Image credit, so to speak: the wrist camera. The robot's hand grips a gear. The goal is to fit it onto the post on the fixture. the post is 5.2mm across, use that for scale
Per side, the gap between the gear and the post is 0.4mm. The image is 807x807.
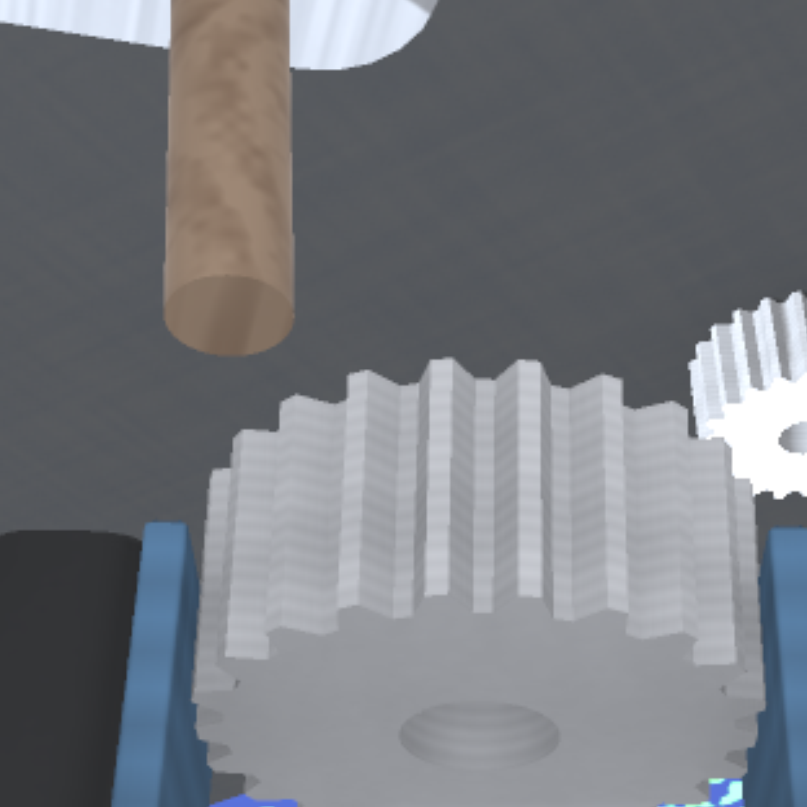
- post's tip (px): (229, 316)
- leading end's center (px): (481, 521)
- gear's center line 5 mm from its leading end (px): (480, 631)
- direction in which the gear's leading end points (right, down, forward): [0.00, -0.88, 0.47]
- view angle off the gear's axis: 58 deg

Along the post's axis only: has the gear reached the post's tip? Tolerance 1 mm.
no
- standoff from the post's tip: 8.1 mm
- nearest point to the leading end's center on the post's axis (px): (228, 486)
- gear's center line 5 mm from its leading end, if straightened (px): (489, 630)
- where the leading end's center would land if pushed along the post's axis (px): (470, 356)

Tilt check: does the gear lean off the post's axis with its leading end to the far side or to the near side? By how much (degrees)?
1 deg to the near side

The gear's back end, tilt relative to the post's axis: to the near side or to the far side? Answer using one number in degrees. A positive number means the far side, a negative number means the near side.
1

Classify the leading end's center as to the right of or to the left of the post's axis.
right

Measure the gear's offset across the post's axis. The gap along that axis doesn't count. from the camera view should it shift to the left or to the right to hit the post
to the left

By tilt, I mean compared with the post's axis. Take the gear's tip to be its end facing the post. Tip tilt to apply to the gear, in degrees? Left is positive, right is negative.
+4°

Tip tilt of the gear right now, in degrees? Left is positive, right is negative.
-4°

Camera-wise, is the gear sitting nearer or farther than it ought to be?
farther
